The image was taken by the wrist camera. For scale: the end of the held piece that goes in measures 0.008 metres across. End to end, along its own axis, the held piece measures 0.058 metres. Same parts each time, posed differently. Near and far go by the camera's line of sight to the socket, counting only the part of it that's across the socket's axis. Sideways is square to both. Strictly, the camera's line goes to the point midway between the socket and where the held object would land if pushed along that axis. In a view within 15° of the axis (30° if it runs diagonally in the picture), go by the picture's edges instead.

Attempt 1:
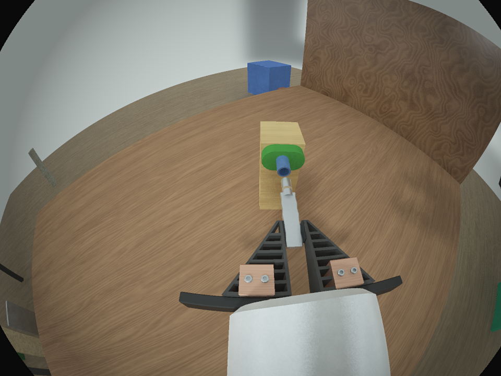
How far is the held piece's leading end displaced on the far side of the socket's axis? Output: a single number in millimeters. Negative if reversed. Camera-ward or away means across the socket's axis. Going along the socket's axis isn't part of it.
-1.6
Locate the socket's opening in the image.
[284, 171]

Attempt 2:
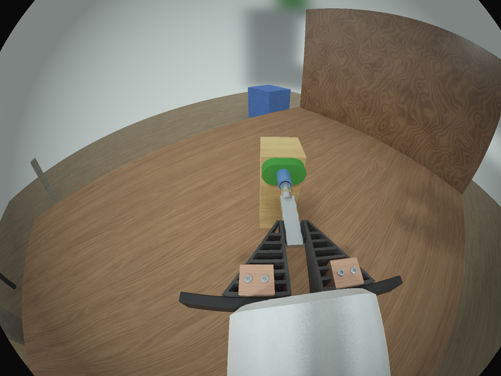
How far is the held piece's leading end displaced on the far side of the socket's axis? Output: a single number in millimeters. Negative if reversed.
0.0
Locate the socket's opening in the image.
[285, 185]

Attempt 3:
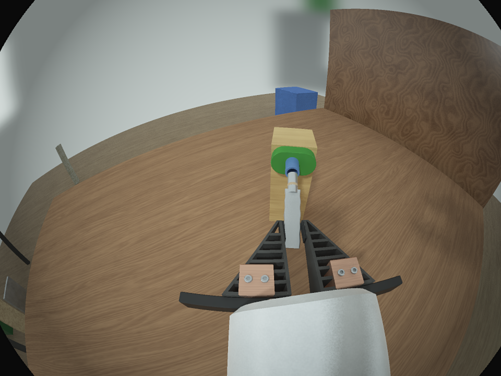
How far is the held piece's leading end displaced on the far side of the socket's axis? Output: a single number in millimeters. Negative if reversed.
-2.1
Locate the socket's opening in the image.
[292, 173]

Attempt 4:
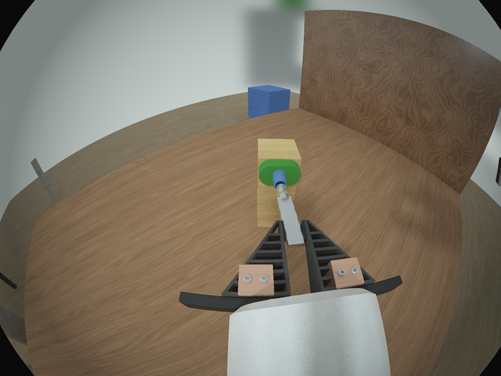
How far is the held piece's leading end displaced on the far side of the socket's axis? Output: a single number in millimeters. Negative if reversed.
-3.8
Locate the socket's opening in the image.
[280, 185]

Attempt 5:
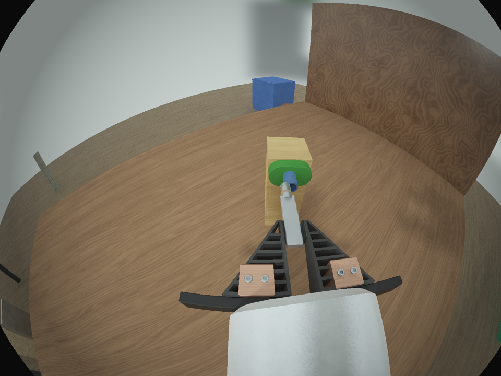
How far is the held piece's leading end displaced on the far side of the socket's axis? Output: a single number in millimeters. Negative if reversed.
-5.2
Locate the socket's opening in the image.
[291, 187]

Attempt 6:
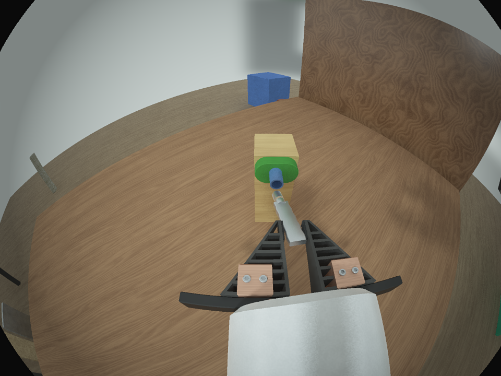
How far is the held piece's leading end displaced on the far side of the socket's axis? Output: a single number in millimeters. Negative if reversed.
5.5
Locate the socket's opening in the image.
[276, 184]

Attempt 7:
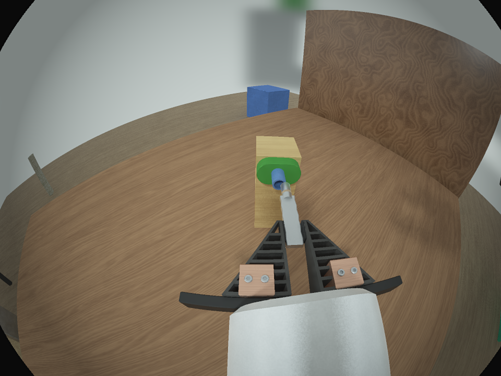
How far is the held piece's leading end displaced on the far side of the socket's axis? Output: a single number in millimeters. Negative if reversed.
1.1
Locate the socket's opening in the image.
[279, 184]

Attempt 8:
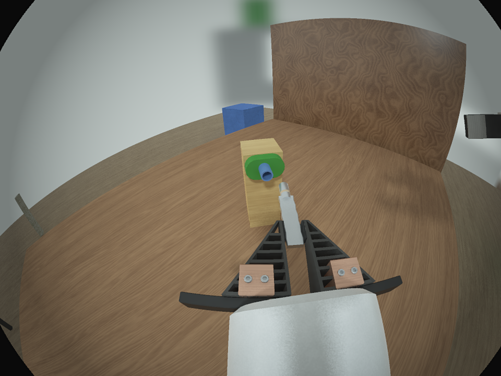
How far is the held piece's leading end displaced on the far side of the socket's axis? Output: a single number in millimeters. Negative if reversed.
-0.4
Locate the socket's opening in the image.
[267, 176]
